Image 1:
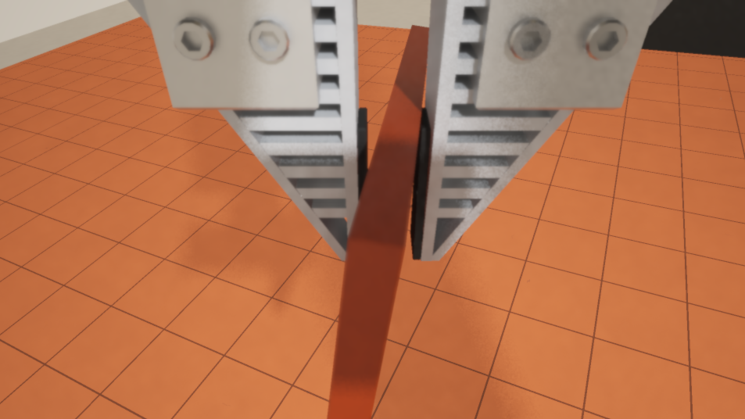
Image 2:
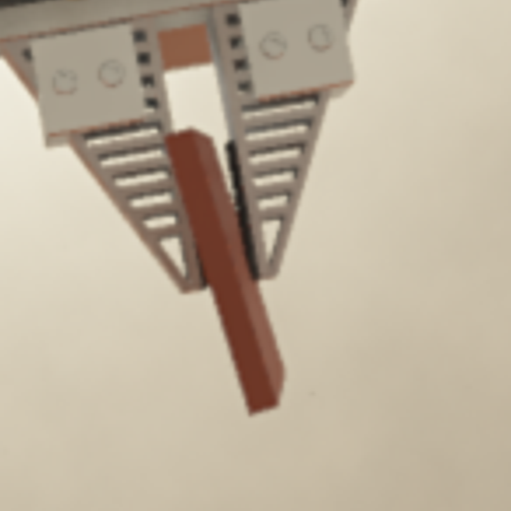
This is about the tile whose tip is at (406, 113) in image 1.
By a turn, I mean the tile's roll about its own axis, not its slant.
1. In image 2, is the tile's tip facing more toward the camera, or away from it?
Toward
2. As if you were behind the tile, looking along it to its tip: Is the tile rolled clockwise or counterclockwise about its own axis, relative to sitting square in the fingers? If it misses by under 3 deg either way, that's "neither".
Clockwise
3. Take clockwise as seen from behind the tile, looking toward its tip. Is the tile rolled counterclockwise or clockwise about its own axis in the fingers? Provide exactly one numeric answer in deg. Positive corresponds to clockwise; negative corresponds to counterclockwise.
7
